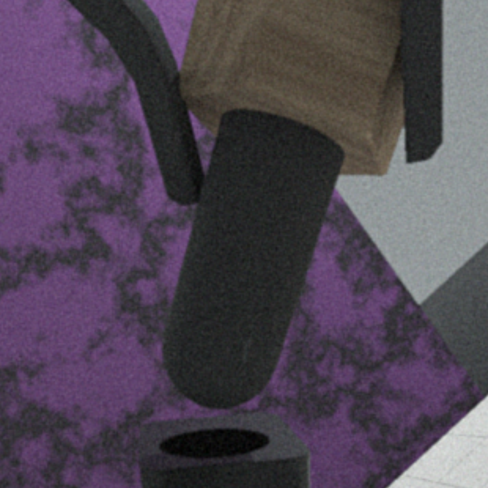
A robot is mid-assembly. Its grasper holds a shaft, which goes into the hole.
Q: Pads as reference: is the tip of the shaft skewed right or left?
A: left

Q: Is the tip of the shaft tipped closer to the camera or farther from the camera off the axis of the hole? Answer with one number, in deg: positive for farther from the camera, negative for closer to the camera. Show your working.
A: If it were straight, the shaft would be seen about 78° from end-on
It's seen about 83° from end-on
Its rear end leans 83 - 78 = 5° farther from the camera, so its tip points closer to the camera
Answer: -5

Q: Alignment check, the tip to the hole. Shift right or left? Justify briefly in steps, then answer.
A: Tip at (203,405), hole at (214,442)
Gap along the axis ≈ 7.2 mm
Pushed straight in, it lands at (206,445)
Its miss has a component of 7.9 px left
Scale that way ≈ 5.49 px/mm
Offset = 7.9 / 5.49 = 1.4 mm
Answer: right

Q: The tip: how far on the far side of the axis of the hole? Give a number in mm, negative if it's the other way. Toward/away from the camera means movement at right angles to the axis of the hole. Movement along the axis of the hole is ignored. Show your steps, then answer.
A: Tip at (203,405), hole at (214,442)
Gap along the axis ≈ 7.2 mm
Pushed straight in, it lands at (206,445)
Its miss has a component of 2.5 px closer to the camera
Scale that way ≈ 1.47 px/mm
Offset = 2.5 / 1.47 = 1.7 mm
Answer: -1.7

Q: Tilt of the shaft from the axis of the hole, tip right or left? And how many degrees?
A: left, 20°

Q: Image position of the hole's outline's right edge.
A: (269,438)

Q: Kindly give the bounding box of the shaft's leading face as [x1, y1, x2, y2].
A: [193, 401, 214, 409]

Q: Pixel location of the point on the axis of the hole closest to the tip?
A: (211,403)

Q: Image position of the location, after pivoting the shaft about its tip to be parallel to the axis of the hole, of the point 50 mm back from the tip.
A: (182,67)
